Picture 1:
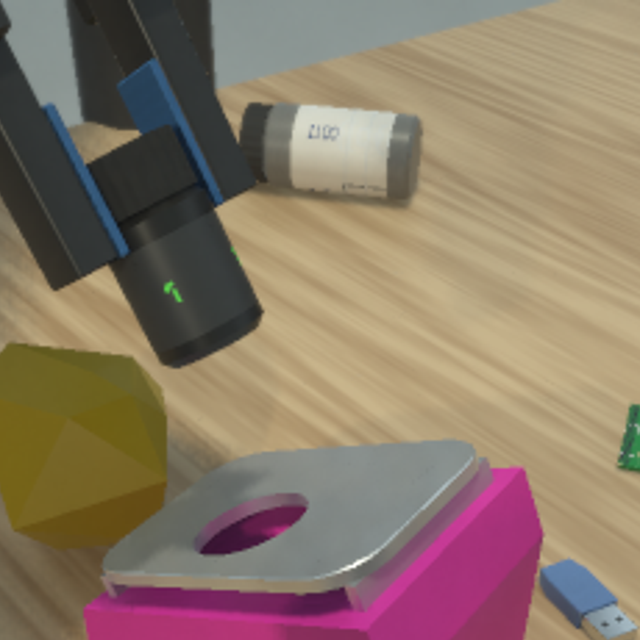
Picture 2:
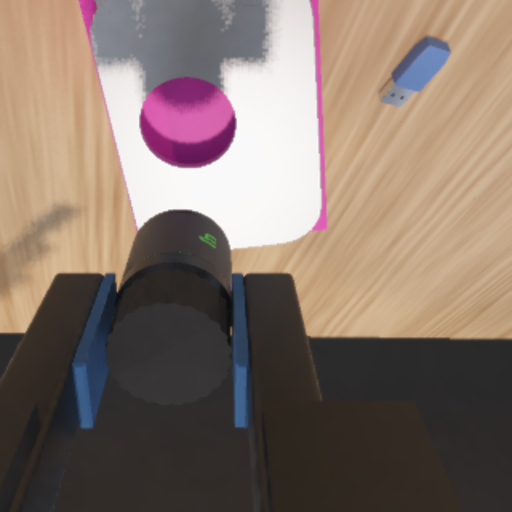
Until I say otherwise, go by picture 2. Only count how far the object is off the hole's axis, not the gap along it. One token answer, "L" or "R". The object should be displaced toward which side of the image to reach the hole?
L

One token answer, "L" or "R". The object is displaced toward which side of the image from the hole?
R

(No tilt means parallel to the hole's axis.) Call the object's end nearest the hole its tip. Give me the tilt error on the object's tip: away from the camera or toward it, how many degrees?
Away from the camera, 7°

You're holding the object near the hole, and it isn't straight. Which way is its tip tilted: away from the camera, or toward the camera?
away

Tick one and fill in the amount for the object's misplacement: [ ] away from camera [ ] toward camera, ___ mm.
Away from camera, 15.3 mm

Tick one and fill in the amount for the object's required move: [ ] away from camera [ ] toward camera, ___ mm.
Toward camera, 15.3 mm
